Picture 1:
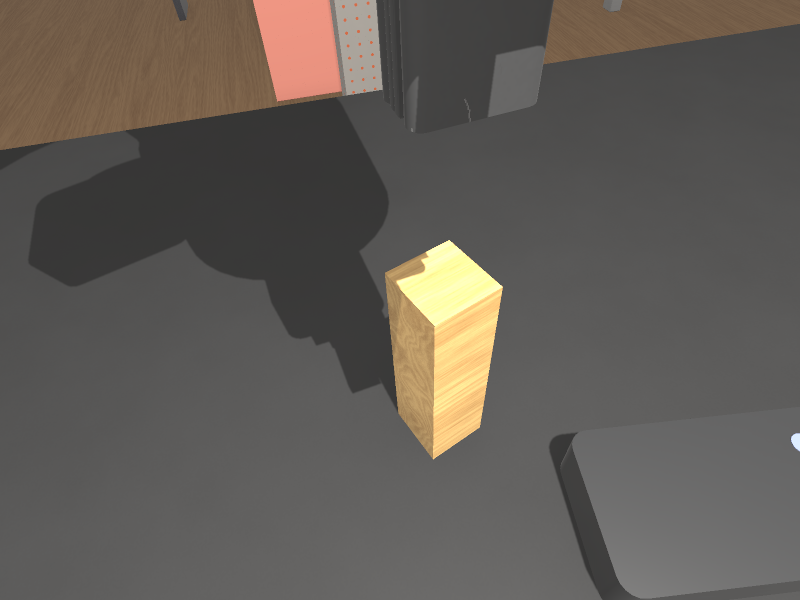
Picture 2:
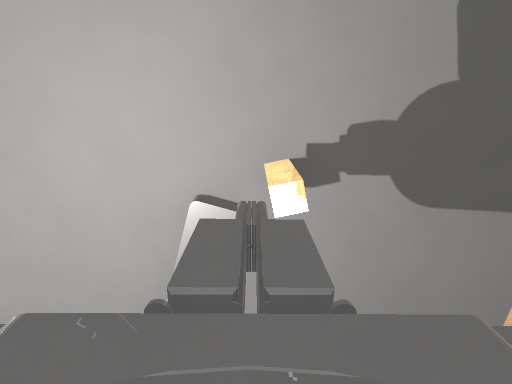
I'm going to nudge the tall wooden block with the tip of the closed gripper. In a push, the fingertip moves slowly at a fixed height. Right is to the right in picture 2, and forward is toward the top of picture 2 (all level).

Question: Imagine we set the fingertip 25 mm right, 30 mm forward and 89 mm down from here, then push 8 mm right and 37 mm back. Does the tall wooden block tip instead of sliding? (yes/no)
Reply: yes
